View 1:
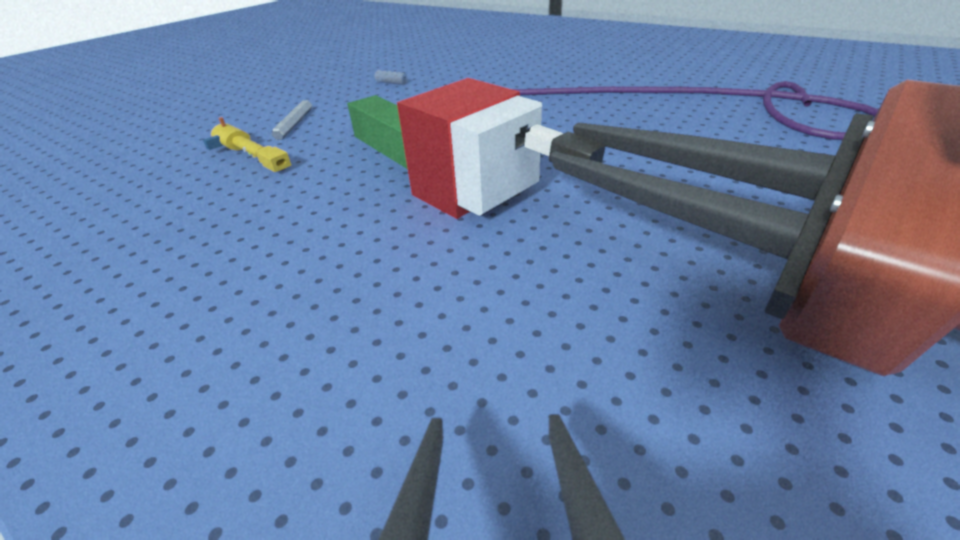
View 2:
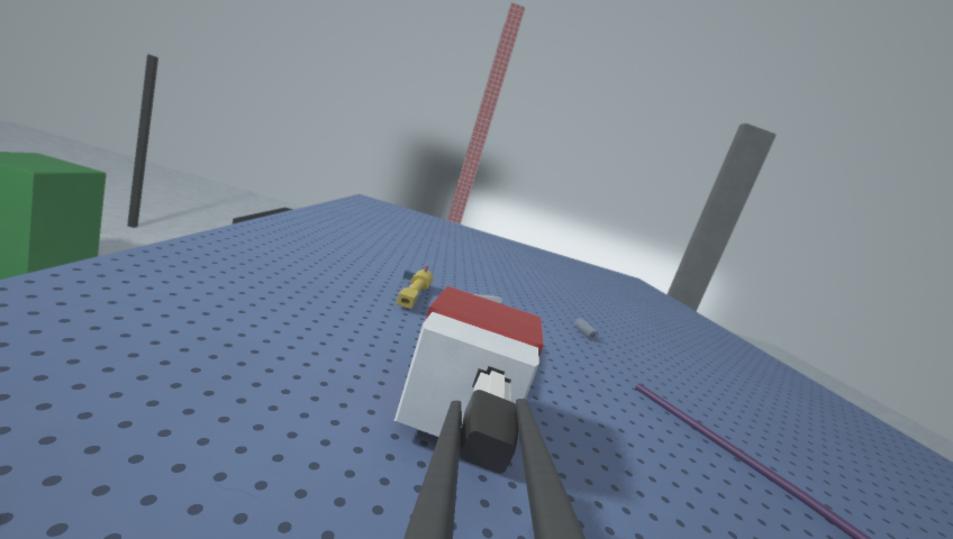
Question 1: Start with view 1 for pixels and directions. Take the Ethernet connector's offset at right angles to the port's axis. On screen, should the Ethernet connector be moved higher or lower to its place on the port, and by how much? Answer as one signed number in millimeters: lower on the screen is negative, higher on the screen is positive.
-2 mm
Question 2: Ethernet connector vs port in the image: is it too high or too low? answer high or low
high
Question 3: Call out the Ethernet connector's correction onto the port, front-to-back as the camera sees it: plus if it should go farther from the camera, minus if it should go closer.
+1 mm
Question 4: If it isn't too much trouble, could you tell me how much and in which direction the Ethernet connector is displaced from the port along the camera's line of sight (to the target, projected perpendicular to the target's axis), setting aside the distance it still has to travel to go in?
1 mm toward the camera
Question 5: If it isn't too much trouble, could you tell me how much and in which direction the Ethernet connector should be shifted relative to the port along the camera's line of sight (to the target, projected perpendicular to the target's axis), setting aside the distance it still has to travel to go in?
1 mm away from the camera
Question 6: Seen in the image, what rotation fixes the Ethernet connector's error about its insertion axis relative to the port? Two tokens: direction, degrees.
anticlockwise 5
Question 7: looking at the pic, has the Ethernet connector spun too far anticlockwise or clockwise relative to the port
clockwise
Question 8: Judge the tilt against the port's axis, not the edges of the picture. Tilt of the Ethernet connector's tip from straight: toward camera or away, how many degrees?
Toward, 5°
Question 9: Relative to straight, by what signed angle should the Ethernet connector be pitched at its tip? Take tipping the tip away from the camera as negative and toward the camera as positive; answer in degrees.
-5°
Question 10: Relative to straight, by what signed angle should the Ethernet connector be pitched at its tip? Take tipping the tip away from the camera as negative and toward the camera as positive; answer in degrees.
-5°
